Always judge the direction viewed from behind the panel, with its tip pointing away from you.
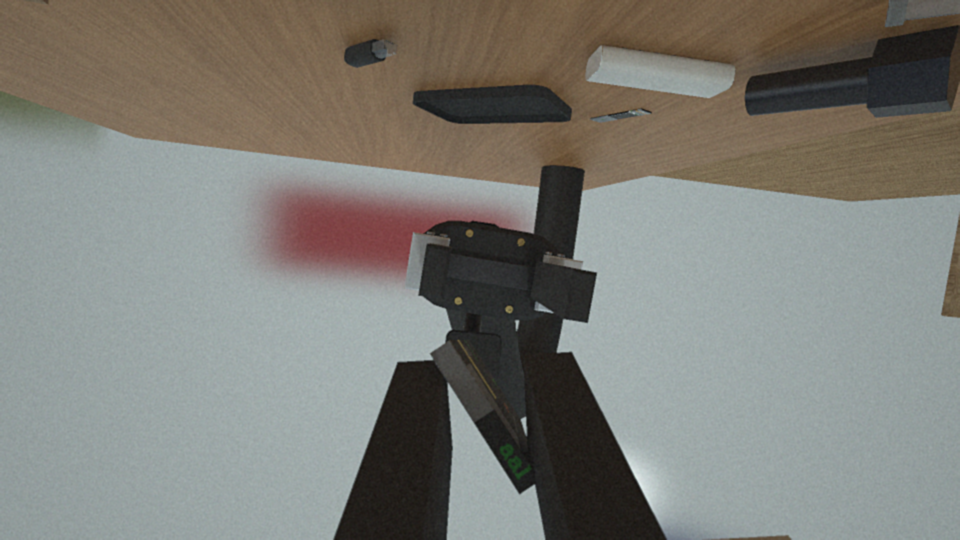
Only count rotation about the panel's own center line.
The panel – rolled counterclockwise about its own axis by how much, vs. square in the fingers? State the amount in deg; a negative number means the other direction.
+30.0
